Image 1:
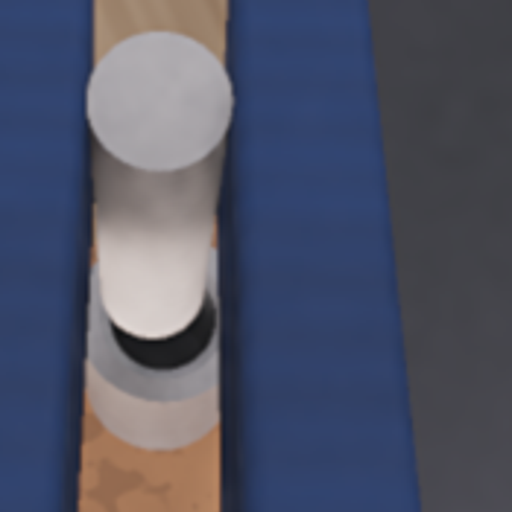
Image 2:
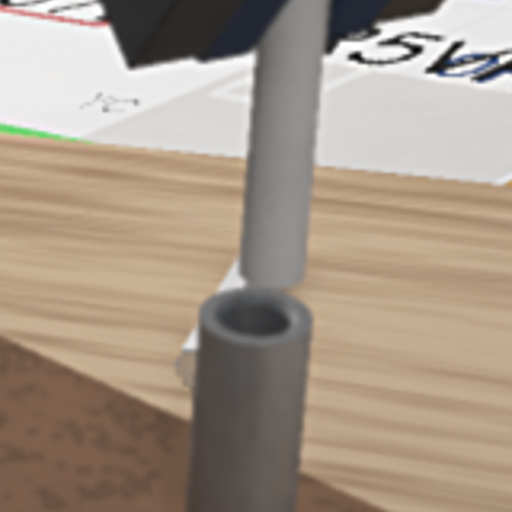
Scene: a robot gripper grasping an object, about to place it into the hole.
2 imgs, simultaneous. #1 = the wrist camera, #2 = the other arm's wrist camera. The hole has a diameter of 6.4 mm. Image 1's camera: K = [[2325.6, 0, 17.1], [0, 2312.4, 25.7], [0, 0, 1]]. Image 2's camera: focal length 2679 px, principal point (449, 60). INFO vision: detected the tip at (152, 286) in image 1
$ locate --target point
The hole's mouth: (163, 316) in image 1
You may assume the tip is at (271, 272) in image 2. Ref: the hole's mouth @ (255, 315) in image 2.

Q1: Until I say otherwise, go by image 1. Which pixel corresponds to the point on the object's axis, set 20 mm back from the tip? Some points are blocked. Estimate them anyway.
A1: (155, 210)
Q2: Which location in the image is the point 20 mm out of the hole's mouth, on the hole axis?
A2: (167, 247)
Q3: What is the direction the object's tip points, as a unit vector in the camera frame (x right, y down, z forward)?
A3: [0.05, 0.30, 0.95]
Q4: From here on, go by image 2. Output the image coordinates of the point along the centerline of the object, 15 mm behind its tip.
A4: (283, 120)
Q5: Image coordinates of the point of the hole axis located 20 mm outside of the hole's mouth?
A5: (271, 114)
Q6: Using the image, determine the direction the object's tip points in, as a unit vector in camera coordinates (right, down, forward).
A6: [-0.10, 0.91, 0.40]
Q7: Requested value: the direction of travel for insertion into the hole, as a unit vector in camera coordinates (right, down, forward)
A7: [-0.10, 0.91, 0.40]
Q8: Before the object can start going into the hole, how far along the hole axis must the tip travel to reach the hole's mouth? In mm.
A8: 4.7 mm
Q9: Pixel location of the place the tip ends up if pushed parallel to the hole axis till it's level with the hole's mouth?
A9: (267, 318)
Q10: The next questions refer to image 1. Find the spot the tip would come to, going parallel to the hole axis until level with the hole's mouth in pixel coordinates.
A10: (151, 301)
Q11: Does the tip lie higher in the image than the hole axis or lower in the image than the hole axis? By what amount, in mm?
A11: 0.9 mm higher
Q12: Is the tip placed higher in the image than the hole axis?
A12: yes
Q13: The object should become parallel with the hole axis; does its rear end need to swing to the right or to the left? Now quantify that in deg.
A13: 0°
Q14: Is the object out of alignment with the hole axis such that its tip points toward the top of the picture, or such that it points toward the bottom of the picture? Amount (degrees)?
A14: 0°
